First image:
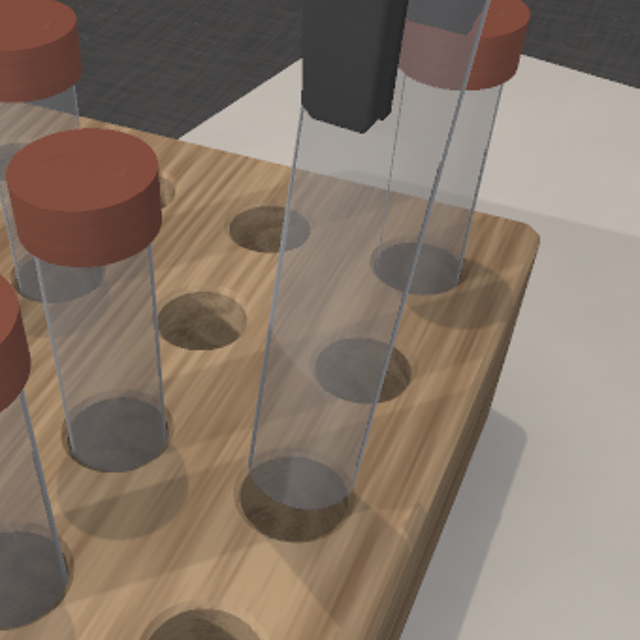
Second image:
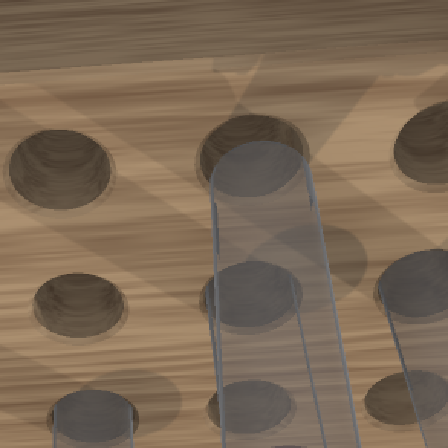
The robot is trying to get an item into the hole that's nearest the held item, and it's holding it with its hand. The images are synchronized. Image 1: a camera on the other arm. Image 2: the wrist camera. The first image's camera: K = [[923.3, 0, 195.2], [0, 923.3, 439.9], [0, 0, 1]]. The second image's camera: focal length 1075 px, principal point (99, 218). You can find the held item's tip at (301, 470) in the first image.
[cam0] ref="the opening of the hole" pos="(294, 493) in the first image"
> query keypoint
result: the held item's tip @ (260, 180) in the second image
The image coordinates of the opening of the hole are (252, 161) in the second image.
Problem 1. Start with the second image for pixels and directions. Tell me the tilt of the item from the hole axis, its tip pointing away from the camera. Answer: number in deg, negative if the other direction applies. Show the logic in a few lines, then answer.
If it were straight, the item would be seen about 39° from end-on
It's seen about 35° from end-on
Its rear end leans 39 - 35 = 4° closer to the camera, so its tip points farther from the camera
So: 4

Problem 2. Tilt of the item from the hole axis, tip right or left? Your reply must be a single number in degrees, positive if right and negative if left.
3

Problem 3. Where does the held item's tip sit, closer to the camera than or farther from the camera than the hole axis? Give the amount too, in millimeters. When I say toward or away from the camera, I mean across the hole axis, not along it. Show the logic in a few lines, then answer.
The second image: tip at (260, 180), hole at (252, 161)
The first image: tip at (301, 470), hole at (294, 493)
Let g be the gap along the axis, d the offset away from the second image's camera, and s the offset to the right in the second image
s ≈ 0.9 mm
In the second image it looks 3.7 mm out along the axis: 0.62 g + 0.79 d = 3.7
In the first image it looks 0.9 mm across the axis (right is positive): -0.99 d - 0.17 s = 0.9
Solving: g = 7.3 mm, d = -1.1 mm
So: 1.1 mm closer

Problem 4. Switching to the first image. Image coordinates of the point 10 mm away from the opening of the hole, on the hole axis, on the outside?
(297, 456)

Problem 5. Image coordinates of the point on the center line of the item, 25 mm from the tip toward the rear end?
(324, 361)

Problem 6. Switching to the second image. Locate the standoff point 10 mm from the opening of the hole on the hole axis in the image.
(258, 194)

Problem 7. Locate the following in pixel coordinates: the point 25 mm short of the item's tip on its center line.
(270, 268)

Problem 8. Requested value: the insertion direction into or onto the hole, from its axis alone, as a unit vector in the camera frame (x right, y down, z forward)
[-0.01, -0.65, 0.76]

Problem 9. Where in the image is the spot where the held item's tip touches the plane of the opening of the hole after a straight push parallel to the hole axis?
(255, 156)

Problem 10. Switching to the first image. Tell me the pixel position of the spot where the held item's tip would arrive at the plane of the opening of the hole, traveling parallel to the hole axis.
(299, 498)

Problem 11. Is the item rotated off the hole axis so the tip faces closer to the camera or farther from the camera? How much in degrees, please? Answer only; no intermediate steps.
2° closer

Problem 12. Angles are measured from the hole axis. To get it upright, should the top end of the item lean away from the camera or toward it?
toward
